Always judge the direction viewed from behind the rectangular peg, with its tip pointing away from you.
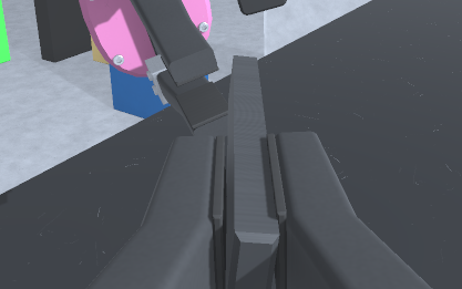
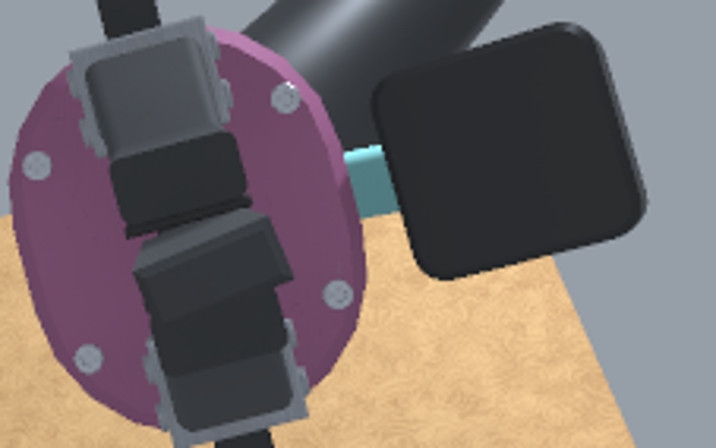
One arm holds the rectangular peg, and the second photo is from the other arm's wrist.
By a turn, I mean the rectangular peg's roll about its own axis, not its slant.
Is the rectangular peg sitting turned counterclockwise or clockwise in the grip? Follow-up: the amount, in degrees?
Clockwise, 8 degrees
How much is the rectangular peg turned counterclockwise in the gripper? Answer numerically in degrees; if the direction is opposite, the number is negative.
-8
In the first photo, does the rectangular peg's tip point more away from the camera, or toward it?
Away
